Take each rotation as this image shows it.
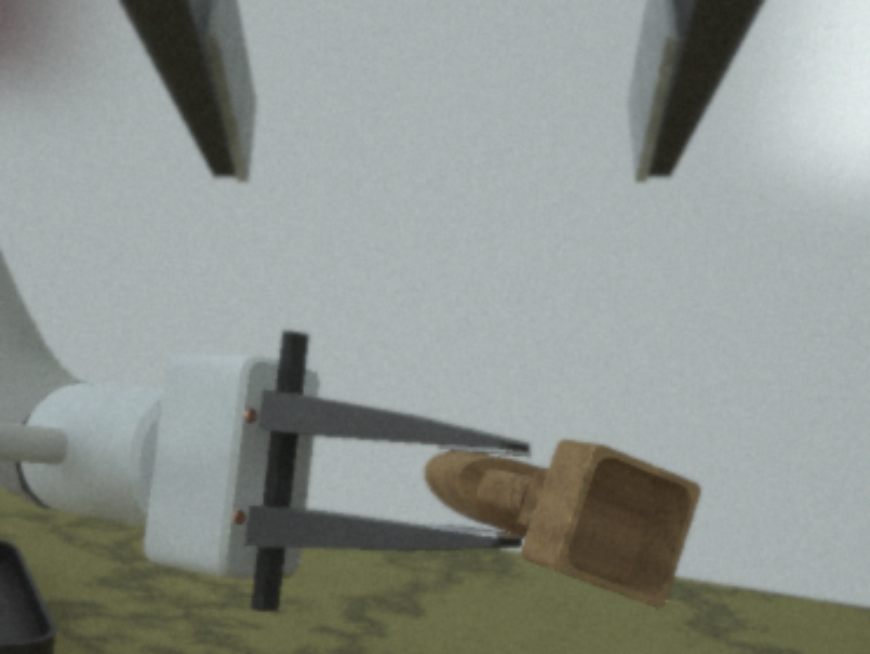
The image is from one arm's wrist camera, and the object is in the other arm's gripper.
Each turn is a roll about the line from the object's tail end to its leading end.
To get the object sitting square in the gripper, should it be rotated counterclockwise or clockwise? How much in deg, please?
14° counterclockwise
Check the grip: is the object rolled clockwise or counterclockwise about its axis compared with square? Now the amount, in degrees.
14° clockwise
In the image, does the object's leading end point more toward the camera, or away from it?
toward
